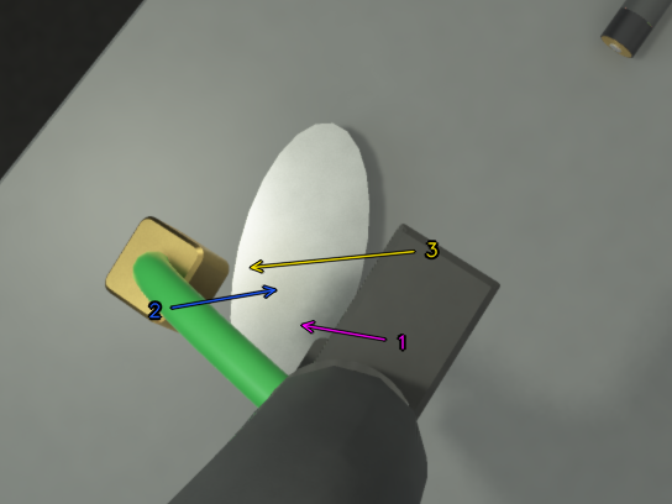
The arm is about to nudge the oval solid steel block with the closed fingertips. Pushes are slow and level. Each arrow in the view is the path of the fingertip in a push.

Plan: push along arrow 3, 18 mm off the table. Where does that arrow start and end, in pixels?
From (413, 251) to (251, 267)

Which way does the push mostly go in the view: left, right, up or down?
left

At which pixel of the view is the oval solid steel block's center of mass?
(301, 261)

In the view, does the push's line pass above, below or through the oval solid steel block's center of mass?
Through it

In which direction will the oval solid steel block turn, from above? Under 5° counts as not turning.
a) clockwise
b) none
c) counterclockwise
b
